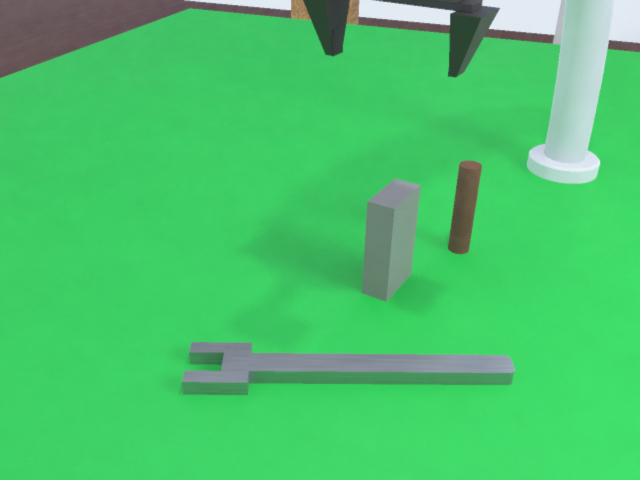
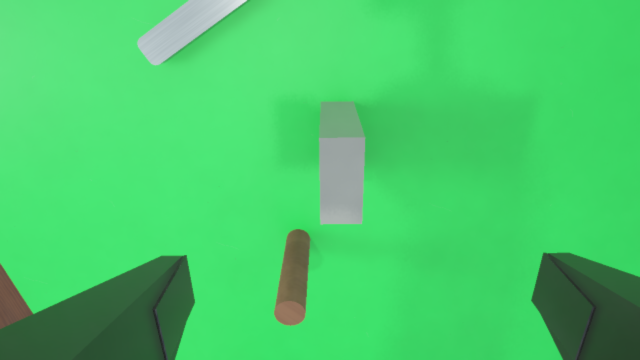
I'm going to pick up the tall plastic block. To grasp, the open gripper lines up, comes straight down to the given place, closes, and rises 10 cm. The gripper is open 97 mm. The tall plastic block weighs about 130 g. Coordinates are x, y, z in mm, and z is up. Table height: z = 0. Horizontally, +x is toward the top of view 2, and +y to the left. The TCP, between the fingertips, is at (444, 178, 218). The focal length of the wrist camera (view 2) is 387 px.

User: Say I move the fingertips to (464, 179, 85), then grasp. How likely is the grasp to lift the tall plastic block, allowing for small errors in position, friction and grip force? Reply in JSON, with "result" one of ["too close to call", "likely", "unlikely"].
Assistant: {"result": "unlikely"}

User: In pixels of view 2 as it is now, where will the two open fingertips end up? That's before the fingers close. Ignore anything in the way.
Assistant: (258, 106) and (426, 104)

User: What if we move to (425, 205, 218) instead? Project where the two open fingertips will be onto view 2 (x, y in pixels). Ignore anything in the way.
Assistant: (112, 329) and (433, 328)

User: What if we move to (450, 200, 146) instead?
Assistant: (193, 165) and (410, 163)
